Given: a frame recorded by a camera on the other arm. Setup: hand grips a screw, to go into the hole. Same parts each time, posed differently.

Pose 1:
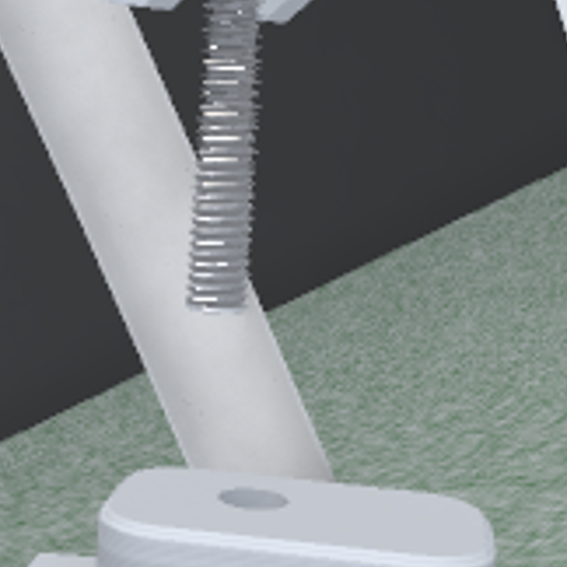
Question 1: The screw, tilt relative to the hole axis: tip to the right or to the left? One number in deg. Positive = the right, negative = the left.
0
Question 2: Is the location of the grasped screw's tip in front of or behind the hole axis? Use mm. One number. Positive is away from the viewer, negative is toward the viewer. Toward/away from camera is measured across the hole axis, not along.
1
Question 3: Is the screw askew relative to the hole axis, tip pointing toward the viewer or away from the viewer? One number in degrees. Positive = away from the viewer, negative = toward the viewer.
0
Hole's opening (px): (253, 499)
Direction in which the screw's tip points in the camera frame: [-0.06, 0.99, 0.08]

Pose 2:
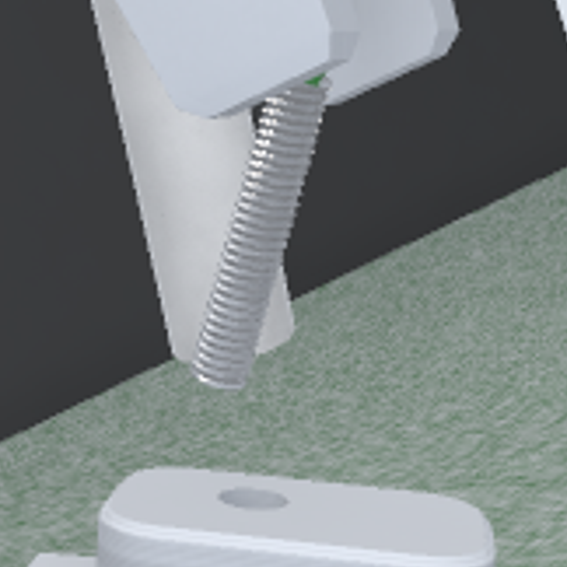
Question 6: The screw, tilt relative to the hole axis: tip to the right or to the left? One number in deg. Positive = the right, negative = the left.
-12
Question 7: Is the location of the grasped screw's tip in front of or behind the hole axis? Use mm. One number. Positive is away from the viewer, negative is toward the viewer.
8
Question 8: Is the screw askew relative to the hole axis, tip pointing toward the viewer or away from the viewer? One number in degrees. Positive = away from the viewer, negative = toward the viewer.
9
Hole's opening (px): (253, 499)
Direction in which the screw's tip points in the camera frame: [-0.24, 0.94, 0.24]

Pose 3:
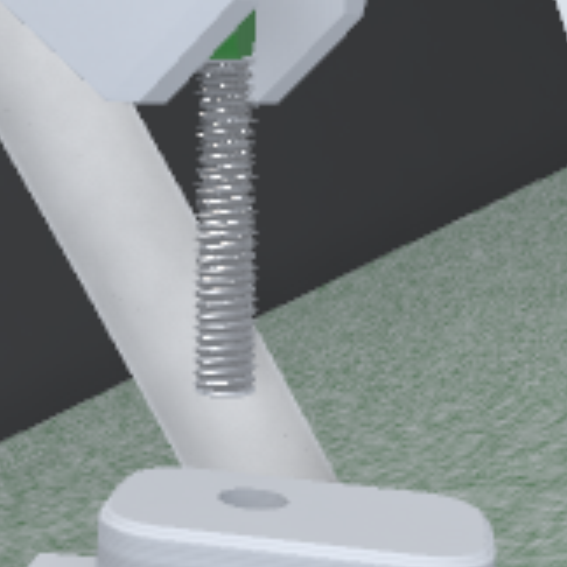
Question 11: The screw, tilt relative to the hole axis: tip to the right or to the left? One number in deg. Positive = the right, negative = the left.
3
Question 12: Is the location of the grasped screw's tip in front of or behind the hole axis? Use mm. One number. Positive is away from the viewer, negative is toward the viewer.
2
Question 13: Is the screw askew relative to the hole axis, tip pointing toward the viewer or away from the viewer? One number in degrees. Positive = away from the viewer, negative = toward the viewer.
-2
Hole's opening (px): (253, 499)
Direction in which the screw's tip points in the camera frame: [0.00, 1.00, 0.04]

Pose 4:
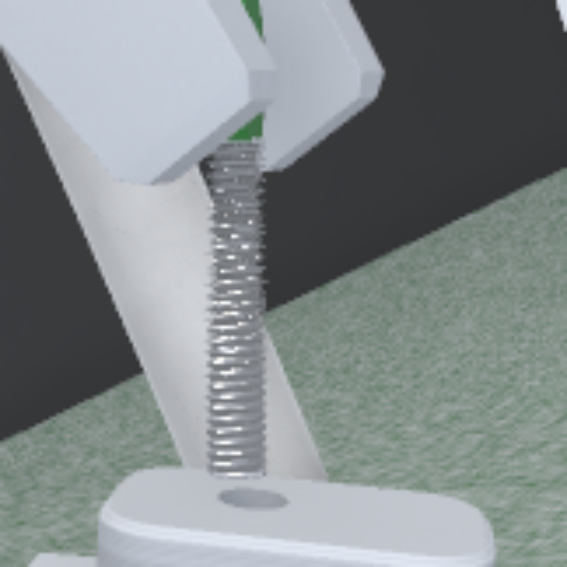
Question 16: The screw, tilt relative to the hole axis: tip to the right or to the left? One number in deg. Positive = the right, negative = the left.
4
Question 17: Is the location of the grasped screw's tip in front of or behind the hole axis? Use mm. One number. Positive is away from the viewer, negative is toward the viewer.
1
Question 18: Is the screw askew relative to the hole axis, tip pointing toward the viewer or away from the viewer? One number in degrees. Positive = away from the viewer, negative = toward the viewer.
-6
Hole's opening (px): (253, 499)
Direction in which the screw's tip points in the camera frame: [0.00, 1.00, -0.03]
